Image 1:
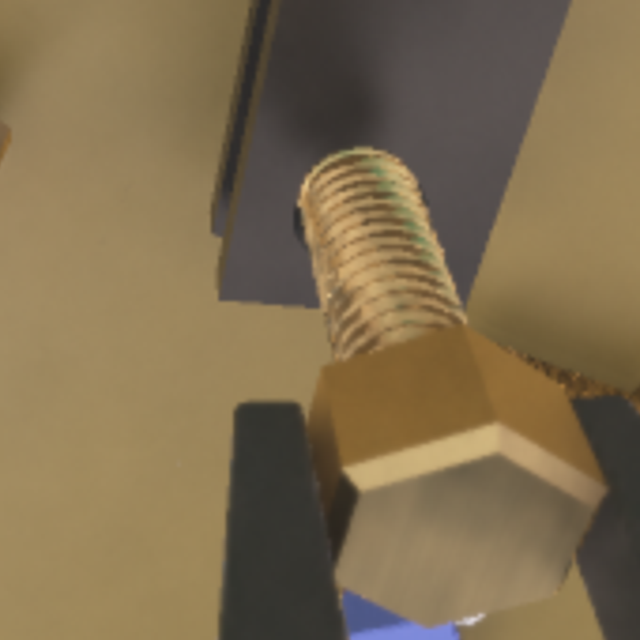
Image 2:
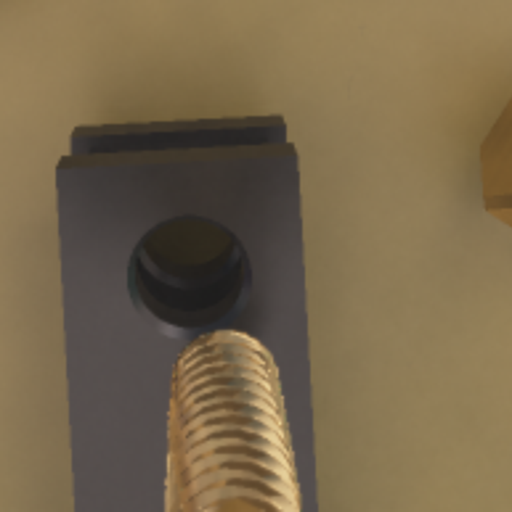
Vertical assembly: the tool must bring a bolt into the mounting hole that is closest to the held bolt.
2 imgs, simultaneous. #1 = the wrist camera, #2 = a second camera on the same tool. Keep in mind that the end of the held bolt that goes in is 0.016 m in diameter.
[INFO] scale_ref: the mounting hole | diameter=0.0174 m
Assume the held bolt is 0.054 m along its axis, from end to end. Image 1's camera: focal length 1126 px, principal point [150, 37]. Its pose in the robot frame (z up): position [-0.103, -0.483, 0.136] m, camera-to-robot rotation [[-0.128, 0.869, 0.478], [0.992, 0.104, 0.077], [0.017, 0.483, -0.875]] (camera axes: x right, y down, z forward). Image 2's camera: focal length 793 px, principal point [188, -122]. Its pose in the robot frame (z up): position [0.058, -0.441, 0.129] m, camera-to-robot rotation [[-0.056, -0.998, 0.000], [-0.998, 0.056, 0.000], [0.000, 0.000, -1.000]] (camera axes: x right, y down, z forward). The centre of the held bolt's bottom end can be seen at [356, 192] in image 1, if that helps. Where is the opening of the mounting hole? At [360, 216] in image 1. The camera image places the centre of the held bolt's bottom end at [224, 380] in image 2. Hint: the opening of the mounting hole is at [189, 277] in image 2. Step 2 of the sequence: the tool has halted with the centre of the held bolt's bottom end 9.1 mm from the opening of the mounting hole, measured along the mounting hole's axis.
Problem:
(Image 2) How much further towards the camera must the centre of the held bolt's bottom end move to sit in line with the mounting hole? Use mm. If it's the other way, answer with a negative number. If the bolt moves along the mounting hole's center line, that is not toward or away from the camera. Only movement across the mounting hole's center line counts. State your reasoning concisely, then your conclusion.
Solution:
Image 2: tip at [224, 380], mounting hole at [189, 277]
Image 1: tip at [356, 192], mounting hole at [360, 216]
Let g be the gap along the axis, d the offset away from image 2's camera, and s the offset to the right in image 2
s ≈ 4.7 mm
In image 2 it looks 13.4 mm out along the axis: 0.45 g + 0.89 d - 0.03 s = 13.4
In image 1 it looks -3.2 mm out along the axis: 0.64 g - 0.69 d - 0.34 s = -3.2
Solving: g = 9.0 mm, d = 10.7 mm
=> 10.7

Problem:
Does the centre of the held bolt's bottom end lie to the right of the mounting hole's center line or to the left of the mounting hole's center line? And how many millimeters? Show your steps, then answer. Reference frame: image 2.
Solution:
Tip at [224, 380], mounting hole at [189, 277]
Gap along the axis ≈ 9.1 mm
Pushed straight in, it lands at [221, 343]
Its miss has a component of 29.7 px to the right
Scale that way ≈ 6.36 px/mm
Offset = 29.7 / 6.36 = 4.7 mm
=> right, 4.7 mm

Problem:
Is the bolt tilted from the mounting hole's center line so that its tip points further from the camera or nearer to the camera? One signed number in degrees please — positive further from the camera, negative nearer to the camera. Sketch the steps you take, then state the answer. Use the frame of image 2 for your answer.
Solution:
If it were straight, the bolt would be seen about 33° from end-on
It's seen about 33° from end-on
Its rear end leans 33 - 33 = 0°
=> 0

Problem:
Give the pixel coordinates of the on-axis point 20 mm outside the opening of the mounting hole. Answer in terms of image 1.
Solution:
[387, 311]

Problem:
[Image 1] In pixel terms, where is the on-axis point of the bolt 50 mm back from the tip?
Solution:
[449, 506]

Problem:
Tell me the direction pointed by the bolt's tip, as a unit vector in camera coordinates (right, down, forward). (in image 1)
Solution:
[-0.02, -0.48, 0.88]

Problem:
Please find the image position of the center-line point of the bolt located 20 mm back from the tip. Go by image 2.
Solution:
[232, 484]

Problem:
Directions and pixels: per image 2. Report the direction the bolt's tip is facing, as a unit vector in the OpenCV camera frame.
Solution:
[0.00, 0.00, 1.00]

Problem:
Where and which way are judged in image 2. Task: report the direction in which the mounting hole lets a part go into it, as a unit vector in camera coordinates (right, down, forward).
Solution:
[0.00, 0.00, 1.00]

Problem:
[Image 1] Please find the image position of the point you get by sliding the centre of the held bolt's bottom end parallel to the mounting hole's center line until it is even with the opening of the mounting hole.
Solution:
[345, 153]

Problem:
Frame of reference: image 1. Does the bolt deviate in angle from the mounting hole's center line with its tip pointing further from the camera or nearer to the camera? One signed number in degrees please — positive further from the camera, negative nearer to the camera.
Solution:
0
